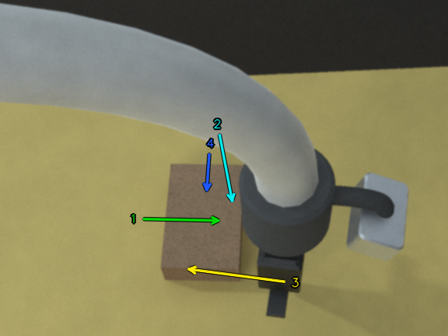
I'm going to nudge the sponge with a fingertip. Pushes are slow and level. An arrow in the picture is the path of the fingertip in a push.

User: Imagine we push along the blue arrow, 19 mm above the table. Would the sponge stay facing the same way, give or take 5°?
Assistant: Yes.

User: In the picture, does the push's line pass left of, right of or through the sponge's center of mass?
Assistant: Through it

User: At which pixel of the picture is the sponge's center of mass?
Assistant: (204, 221)

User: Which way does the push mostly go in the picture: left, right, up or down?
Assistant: down

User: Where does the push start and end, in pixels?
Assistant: From (209, 154) to (206, 190)
